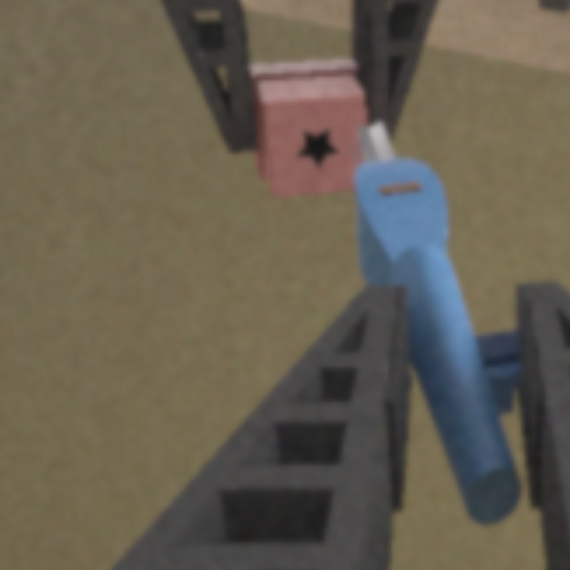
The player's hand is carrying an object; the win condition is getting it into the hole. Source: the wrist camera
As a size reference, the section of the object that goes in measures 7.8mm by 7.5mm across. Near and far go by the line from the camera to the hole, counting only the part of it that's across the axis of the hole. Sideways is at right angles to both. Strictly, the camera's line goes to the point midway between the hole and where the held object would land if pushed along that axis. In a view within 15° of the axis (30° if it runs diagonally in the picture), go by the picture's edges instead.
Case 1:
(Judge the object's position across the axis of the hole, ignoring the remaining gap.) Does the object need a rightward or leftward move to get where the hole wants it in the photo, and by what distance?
Leftward, 9.9 mm

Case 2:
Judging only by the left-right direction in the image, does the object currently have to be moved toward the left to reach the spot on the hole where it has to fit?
Yes

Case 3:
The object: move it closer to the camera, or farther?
Farther

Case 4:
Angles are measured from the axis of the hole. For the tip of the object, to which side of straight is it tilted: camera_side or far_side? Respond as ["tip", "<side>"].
["tip", "camera_side"]

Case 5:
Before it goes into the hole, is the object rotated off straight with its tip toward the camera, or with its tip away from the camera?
It's rotated with its tip toward the camera.

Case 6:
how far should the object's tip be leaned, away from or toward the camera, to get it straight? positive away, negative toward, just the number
+10°

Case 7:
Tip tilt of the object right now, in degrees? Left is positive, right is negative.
-5°

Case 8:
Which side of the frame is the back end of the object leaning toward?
Left

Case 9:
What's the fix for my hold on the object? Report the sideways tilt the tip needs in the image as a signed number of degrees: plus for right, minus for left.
-5°
